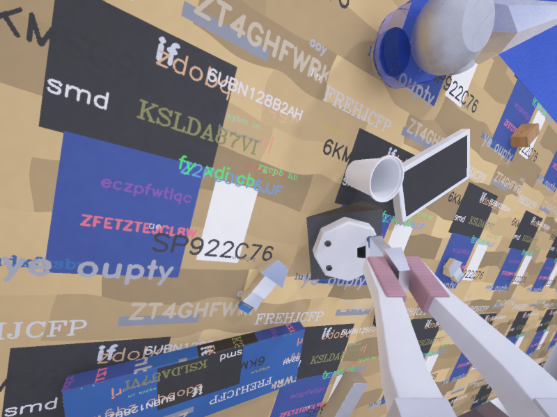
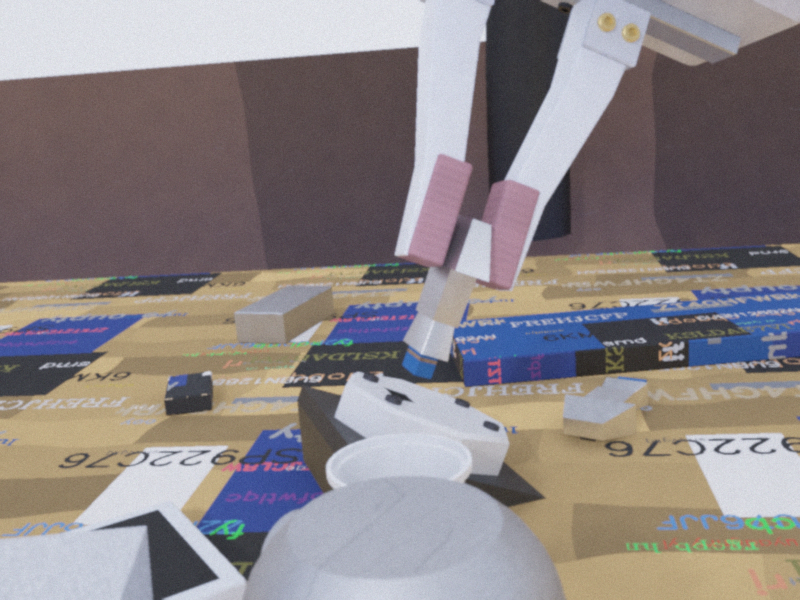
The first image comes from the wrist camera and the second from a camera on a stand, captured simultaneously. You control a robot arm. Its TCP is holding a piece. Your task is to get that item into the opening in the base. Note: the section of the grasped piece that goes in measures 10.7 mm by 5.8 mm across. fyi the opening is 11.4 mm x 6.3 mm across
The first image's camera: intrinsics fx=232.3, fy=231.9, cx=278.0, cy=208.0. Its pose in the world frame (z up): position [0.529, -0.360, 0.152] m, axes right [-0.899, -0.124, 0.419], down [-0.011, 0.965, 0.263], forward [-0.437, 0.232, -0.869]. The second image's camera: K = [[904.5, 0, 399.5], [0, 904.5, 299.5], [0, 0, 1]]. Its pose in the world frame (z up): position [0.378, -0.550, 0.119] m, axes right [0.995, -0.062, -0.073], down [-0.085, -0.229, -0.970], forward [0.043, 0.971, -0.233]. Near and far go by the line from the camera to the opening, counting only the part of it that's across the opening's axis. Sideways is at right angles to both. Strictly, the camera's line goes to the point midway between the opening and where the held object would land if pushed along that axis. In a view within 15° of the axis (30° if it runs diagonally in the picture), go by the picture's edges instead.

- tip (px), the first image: [372, 241]
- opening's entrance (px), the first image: [361, 252]
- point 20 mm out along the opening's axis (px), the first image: [370, 266]
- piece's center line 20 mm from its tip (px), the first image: [383, 256]
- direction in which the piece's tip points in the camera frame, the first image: [0.00, -0.34, 0.94]
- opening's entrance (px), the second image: [399, 395]
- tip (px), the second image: [417, 372]
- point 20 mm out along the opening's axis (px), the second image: [421, 333]
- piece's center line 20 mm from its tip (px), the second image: [440, 306]
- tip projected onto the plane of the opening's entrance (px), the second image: [404, 408]
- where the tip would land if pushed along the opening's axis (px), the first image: [366, 235]
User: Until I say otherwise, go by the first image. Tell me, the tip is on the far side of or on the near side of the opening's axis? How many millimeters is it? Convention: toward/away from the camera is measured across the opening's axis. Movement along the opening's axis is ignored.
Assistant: 11.0 mm to the near side
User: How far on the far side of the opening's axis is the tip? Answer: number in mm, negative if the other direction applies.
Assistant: -11.0
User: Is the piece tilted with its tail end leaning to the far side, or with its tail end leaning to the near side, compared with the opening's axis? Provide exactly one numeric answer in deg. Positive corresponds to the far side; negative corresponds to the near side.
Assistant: 0
